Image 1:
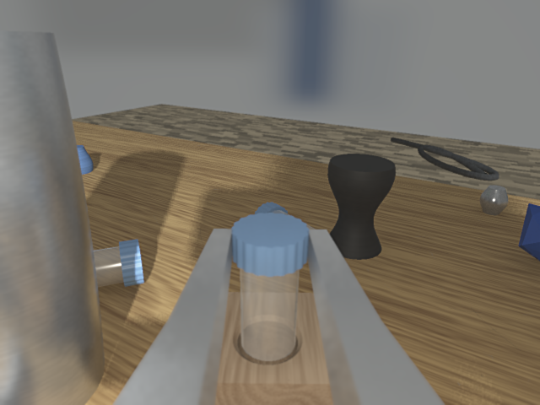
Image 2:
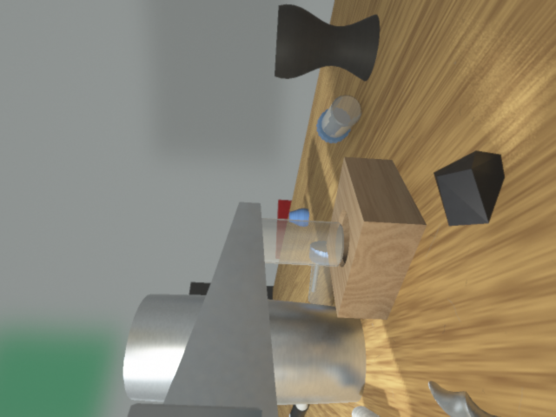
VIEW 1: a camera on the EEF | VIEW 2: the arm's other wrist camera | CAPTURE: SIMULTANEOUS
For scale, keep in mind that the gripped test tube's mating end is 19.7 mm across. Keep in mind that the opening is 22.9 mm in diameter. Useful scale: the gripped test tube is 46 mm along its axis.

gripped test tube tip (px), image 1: [268, 342]
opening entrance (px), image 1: [267, 337]
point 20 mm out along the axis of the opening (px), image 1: [268, 293]
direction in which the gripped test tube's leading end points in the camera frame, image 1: [-0.02, 0.93, 0.37]
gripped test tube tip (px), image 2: [339, 244]
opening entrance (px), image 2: [342, 238]
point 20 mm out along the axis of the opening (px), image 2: [299, 235]
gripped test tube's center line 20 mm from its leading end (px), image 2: [294, 241]
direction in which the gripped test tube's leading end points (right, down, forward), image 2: [1.00, 0.06, 0.03]
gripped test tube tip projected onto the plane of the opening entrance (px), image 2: [344, 244]
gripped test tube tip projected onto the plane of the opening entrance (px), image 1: [268, 346]
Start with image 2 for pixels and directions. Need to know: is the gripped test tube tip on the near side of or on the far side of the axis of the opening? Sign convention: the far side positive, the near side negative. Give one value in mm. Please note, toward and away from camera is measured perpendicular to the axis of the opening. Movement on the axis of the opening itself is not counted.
-4
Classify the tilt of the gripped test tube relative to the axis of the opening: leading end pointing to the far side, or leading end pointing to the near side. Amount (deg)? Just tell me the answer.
0 degrees
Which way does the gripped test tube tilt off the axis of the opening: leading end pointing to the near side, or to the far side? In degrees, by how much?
0 degrees
